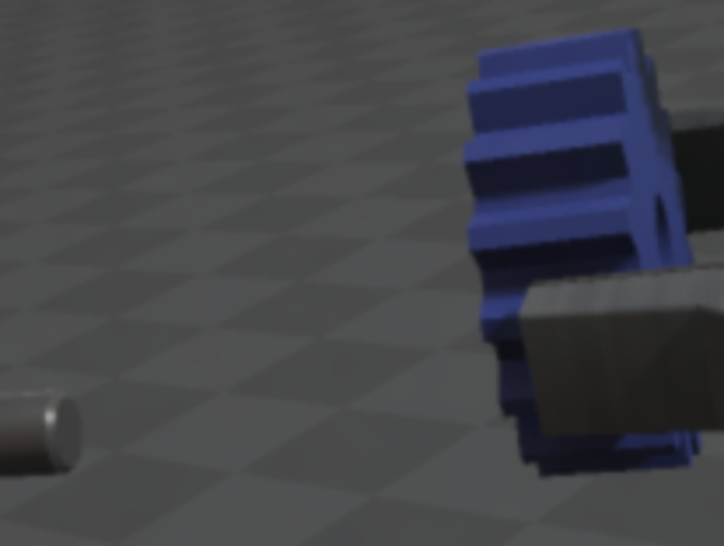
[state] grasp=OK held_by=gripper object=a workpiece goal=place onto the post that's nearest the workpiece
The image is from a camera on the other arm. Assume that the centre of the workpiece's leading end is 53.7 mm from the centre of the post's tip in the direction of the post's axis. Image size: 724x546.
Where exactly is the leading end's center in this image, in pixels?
(518, 261)
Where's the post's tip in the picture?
(68, 431)
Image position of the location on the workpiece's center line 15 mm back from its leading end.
(653, 245)
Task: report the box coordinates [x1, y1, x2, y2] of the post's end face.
[54, 396, 82, 467]
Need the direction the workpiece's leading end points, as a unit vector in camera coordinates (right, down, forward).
[-0.91, 0.13, 0.40]
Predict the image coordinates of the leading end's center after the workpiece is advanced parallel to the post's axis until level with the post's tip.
(87, 302)
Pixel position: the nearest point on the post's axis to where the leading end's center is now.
(518, 401)
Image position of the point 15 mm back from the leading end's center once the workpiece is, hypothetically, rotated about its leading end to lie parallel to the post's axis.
(654, 248)
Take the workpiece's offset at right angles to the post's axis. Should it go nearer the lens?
Yes
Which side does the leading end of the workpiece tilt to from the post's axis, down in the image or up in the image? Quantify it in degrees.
down, 1°
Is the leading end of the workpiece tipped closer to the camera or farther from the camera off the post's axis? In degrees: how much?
farther, 1°
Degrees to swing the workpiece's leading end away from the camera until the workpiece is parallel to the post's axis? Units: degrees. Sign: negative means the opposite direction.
-1
